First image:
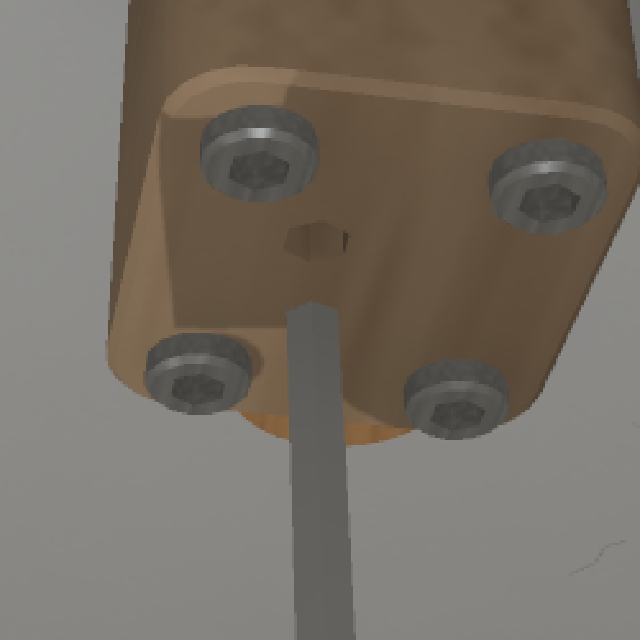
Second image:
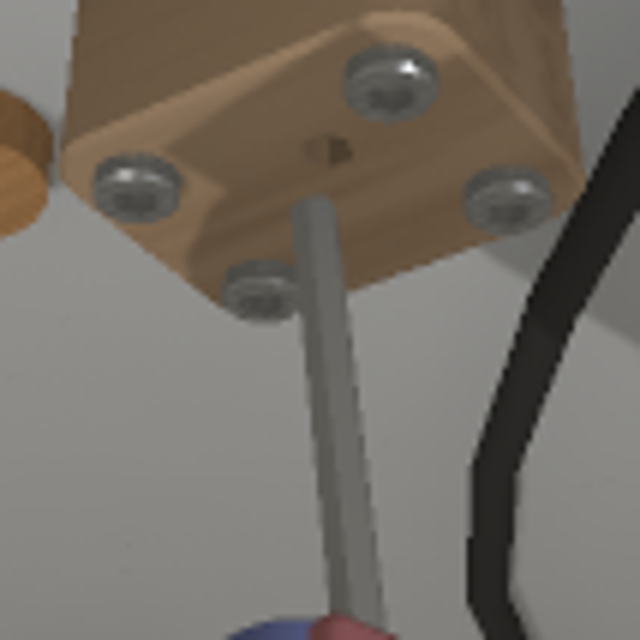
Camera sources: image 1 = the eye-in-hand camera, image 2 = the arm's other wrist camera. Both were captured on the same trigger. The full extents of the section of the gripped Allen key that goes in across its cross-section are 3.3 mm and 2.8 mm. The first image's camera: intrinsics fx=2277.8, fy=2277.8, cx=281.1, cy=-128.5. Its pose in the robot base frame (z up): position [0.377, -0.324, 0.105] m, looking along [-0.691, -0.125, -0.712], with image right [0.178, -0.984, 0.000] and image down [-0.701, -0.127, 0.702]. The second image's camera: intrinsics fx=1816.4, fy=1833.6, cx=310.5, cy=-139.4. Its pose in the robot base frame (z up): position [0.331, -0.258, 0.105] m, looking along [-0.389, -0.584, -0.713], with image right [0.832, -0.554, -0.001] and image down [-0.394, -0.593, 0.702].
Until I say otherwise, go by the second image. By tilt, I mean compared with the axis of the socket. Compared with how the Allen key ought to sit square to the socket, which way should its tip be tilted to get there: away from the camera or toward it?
Toward it
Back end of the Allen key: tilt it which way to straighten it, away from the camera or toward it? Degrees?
Away from the camera, 3°
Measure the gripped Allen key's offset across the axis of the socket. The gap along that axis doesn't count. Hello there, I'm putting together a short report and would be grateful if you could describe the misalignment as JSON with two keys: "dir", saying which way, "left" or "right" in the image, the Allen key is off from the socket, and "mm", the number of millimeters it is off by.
{"dir": "left", "mm": 1}
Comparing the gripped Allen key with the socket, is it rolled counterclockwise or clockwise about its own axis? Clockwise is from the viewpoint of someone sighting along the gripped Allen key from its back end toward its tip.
counterclockwise
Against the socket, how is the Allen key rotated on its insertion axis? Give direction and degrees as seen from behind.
Anticlockwise 12°
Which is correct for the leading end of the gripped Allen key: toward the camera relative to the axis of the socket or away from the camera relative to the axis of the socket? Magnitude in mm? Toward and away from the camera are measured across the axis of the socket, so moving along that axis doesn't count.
1 mm away
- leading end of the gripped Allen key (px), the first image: (312, 317)
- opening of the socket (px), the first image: (316, 241)
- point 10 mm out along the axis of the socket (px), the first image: (318, 396)
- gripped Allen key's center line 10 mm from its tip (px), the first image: (318, 469)
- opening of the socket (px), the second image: (326, 150)
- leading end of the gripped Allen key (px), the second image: (312, 207)
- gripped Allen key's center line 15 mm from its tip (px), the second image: (334, 402)
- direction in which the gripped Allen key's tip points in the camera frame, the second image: [-0.09, -0.66, 0.75]
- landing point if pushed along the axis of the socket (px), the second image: (312, 155)
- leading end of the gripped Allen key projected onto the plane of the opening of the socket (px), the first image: (311, 253)
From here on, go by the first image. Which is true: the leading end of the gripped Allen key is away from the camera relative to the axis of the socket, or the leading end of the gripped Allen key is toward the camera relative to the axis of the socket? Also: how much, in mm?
1 mm away
